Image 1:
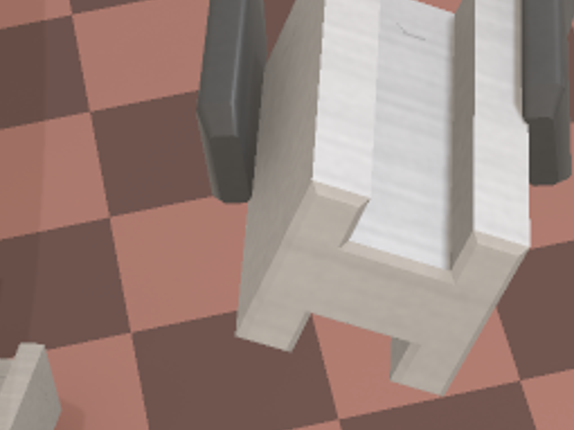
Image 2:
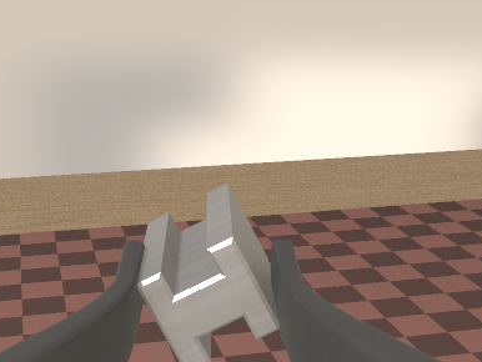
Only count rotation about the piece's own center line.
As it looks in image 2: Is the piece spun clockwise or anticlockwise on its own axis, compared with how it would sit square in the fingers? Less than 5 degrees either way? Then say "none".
anticlockwise
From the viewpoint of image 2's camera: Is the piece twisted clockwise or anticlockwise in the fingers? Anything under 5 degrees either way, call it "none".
anticlockwise
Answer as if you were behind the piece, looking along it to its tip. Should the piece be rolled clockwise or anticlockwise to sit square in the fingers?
clockwise
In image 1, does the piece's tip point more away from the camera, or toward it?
toward
